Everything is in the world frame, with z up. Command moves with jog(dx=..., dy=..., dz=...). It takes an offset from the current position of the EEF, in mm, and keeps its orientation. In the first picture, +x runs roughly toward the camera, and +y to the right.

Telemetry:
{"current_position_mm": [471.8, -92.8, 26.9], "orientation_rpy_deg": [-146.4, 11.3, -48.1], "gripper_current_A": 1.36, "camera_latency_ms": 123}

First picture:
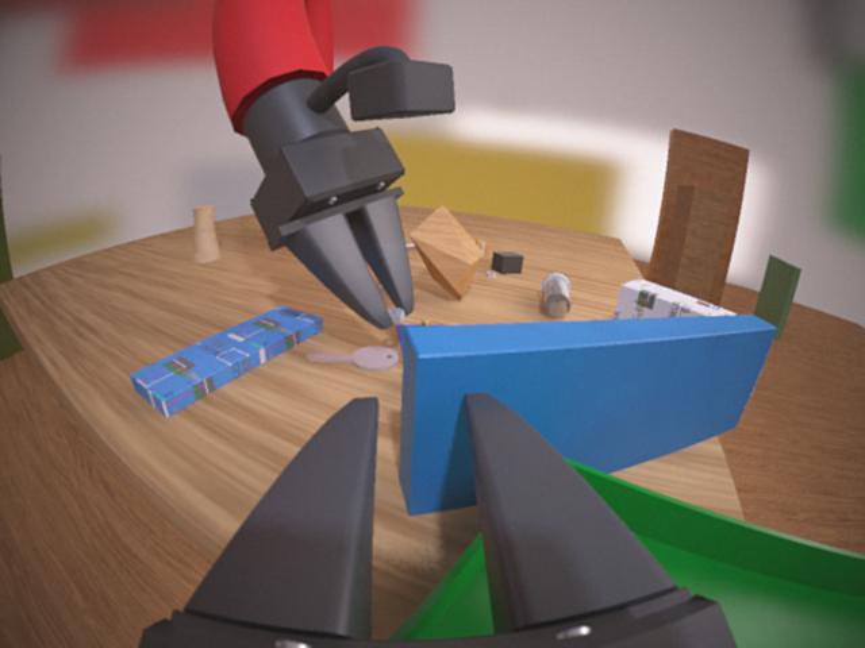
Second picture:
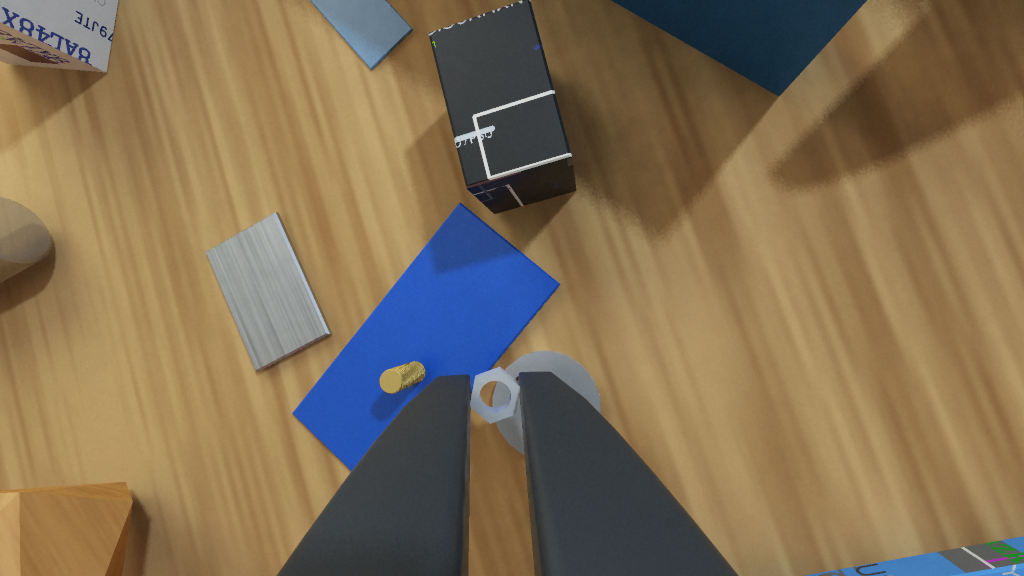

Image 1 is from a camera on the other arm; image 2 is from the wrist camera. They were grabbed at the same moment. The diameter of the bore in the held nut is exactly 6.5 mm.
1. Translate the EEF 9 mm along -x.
jog(dx=-9.0, dy=0.0, dz=0.0)
